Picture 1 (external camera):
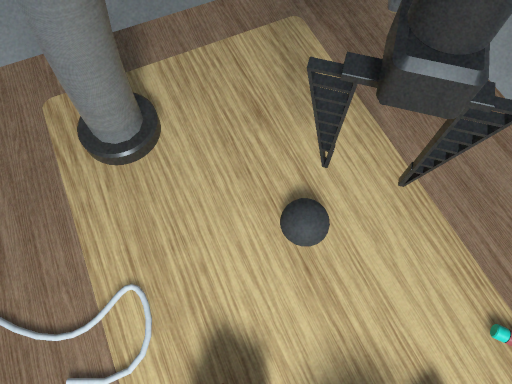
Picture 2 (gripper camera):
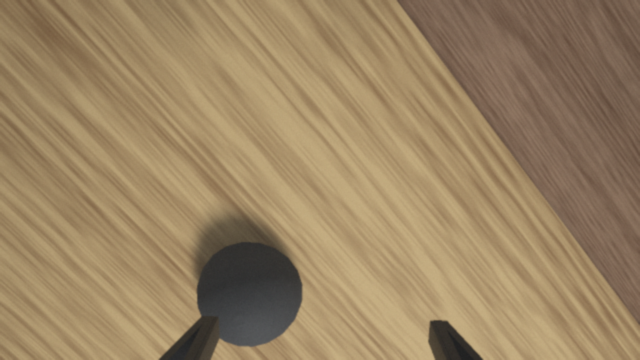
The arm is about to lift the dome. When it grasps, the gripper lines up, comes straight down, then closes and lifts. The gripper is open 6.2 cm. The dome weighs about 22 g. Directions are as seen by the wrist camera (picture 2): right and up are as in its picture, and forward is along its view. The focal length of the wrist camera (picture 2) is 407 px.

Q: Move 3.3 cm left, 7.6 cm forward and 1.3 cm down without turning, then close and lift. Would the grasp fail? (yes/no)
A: no
